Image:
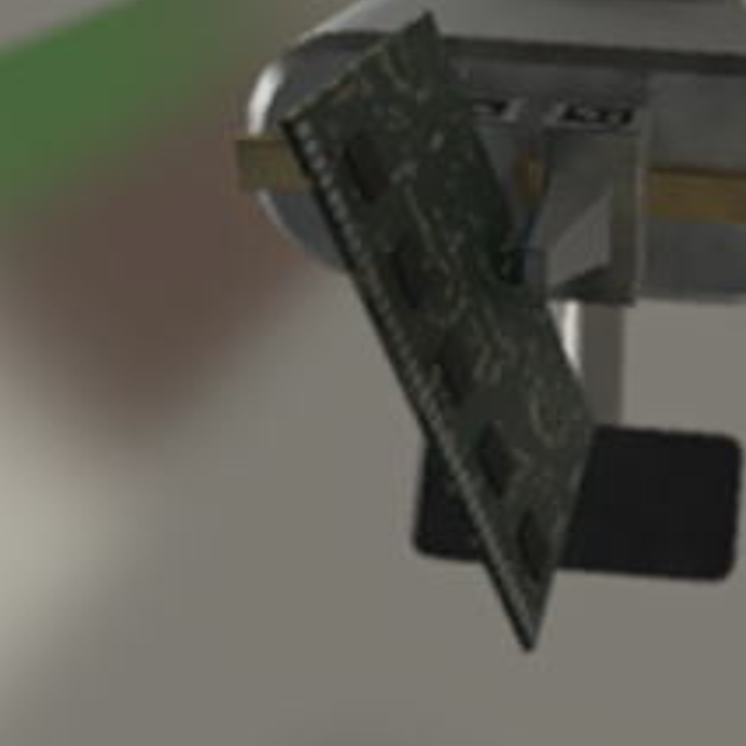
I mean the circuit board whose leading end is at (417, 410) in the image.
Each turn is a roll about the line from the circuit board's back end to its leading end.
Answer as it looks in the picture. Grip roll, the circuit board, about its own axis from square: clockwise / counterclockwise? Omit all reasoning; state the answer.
counterclockwise
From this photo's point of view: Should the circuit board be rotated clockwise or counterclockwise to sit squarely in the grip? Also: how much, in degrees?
22 deg clockwise
